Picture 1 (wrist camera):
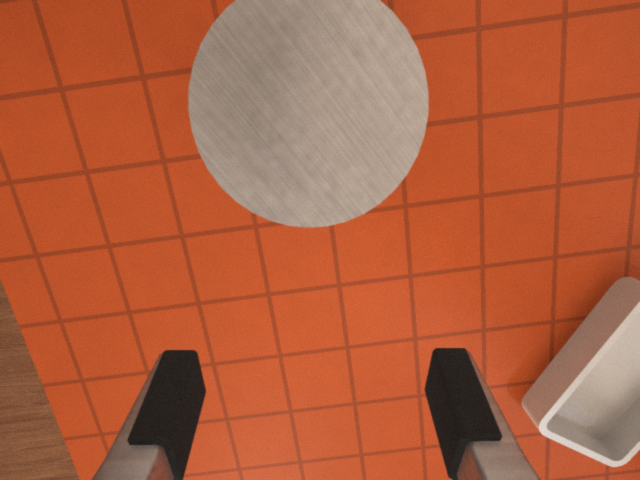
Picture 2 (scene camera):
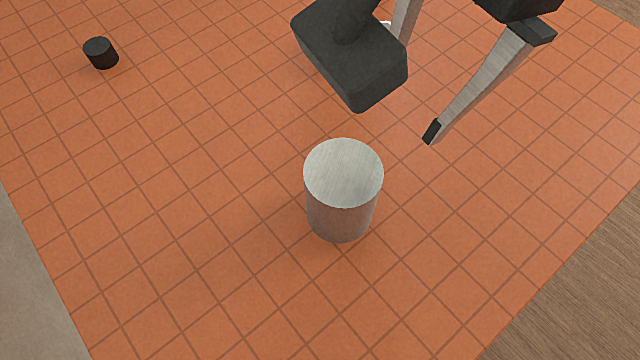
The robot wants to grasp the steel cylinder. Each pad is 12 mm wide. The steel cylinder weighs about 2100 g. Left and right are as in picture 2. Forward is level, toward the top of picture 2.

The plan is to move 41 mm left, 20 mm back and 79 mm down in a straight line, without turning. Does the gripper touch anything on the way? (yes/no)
yes
